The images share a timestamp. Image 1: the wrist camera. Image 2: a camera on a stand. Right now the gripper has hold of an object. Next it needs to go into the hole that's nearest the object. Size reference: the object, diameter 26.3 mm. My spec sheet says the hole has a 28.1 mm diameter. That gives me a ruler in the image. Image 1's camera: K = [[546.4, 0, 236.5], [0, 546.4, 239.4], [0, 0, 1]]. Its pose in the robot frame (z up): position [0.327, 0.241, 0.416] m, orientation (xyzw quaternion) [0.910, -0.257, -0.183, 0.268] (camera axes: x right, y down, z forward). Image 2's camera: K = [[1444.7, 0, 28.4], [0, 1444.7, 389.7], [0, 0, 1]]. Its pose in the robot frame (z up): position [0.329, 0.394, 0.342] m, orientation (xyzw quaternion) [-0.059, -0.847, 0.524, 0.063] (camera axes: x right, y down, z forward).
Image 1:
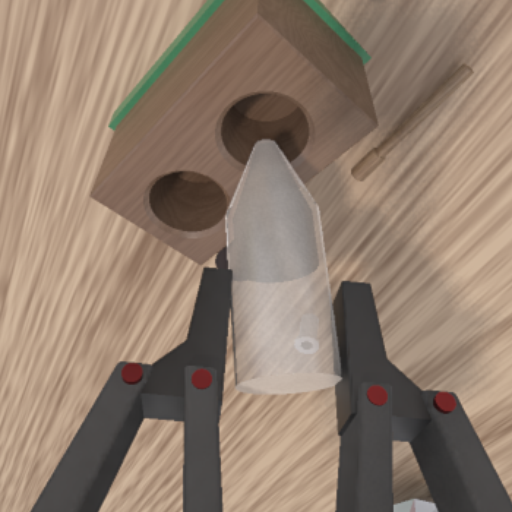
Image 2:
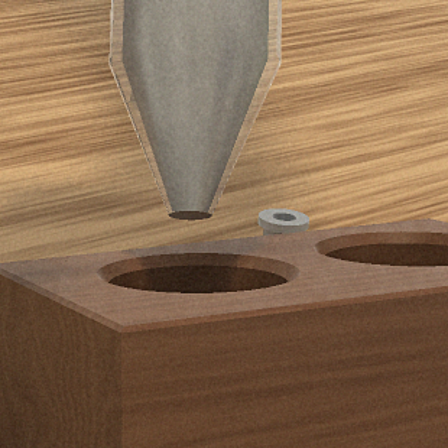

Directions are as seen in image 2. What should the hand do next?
Swing the object's tail end 22 deg toward the viewer, pivoting on its leading end. Move the object 1 mm to the right and 2 mm away from the viewer. Then slide it straight in.
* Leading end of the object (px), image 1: (265, 145)
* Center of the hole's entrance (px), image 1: (264, 136)
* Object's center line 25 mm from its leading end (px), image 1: (272, 219)
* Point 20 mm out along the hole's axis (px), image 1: (263, 175)
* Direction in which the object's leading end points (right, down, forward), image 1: [-0.06, -0.90, 0.43]
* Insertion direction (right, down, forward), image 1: [0.05, -0.69, 0.72]
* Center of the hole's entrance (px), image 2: (197, 271)
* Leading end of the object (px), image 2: (190, 215)
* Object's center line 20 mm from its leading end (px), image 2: (193, 87)
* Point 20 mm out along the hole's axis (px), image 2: (198, 142)
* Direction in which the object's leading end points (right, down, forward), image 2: [-0.04, 1.00, -0.09]
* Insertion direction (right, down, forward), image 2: [0.03, 0.96, 0.28]
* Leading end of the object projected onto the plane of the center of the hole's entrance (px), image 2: (190, 275)
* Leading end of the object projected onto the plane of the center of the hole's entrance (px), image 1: (265, 129)
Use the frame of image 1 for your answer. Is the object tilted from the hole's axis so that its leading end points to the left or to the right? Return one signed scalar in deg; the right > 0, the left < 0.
-6
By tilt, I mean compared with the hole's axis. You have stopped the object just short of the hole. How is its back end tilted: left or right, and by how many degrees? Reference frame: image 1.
Right, 6°
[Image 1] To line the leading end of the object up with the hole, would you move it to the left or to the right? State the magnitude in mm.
0 mm
